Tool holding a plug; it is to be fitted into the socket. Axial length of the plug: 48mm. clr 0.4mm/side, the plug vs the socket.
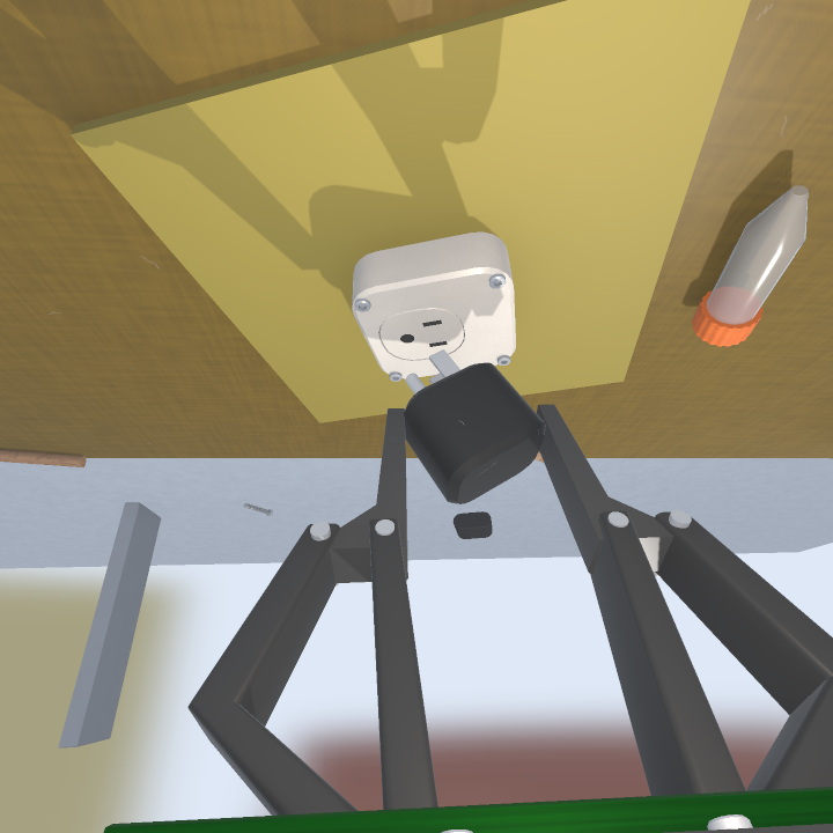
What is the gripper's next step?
Swing the plug's rear end 29° to the left and 3° further from the camera, pivoting on its tip. Turn it 12° anticlockwise, as seen from its rear end. Then slide it straight in.
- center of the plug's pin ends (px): (424, 370)
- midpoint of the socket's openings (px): (422, 336)
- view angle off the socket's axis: 51°
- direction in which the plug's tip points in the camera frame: [-0.51, -0.73, 0.46]
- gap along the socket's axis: 1.61 cm
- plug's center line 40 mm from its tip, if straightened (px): (429, 471)
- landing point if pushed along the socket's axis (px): (422, 336)
